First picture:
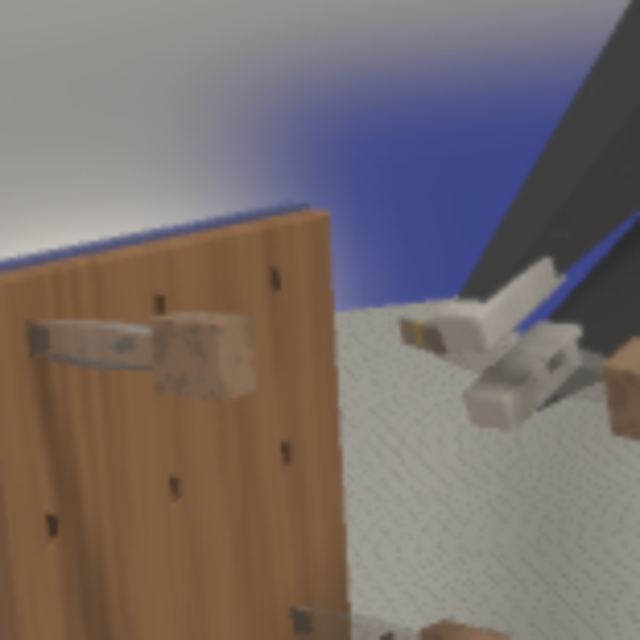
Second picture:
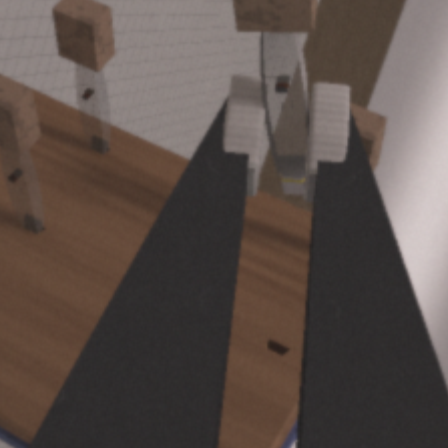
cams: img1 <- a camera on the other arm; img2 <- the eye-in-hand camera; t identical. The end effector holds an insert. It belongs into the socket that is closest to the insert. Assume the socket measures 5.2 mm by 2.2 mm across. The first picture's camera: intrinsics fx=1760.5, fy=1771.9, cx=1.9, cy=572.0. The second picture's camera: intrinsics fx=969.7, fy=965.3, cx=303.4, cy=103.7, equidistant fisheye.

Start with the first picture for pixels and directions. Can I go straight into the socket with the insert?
No. Tilt the insert's tail end 8° toward the top of the picture, pivoting on its tip. Turn it 21° clockwise, as seen from its tail end. Shift the insert 1.1 mm further from the camera. Then guide it straight in.
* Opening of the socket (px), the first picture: x=161, y=308
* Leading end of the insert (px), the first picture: x=403, y=327
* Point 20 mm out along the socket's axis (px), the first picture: x=247, y=314
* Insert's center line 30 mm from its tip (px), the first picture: x=583, y=375
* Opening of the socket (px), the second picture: x=276, y=347
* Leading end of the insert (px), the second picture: x=294, y=190
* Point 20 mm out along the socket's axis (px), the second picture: x=281, y=298
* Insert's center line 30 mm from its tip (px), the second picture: x=280, y=49
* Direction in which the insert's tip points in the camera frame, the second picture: [0.06, 0.73, 0.68]
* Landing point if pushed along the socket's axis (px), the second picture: x=279, y=343
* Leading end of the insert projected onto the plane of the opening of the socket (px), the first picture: x=156, y=309
